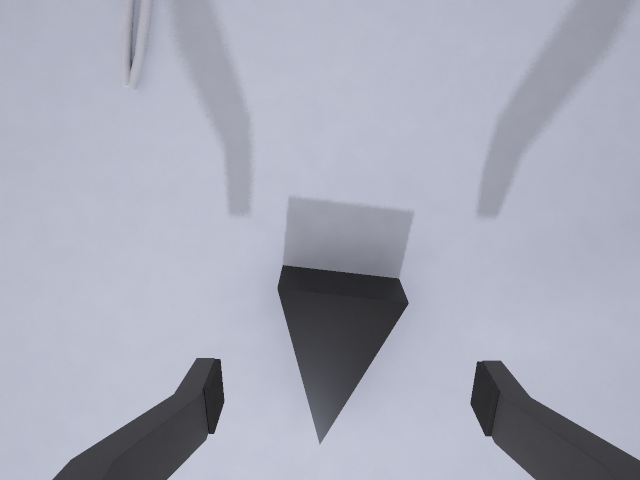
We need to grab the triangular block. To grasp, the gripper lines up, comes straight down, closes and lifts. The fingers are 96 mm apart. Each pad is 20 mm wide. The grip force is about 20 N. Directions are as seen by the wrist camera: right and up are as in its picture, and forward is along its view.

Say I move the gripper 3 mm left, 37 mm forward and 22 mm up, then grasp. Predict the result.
It's held firmly, and lifts cleanly.

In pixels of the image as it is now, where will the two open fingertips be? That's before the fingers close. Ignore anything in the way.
(235, 307) and (437, 308)

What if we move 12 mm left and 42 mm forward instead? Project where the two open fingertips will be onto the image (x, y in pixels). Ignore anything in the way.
(218, 350) and (415, 352)

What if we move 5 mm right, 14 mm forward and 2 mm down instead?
(243, 374) and (473, 376)

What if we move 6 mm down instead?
(223, 395) and (473, 397)

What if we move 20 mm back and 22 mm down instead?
(208, 464) and (495, 467)

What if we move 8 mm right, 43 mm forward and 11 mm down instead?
(260, 372) and (457, 374)

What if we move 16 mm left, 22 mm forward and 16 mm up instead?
(198, 327) and (418, 329)
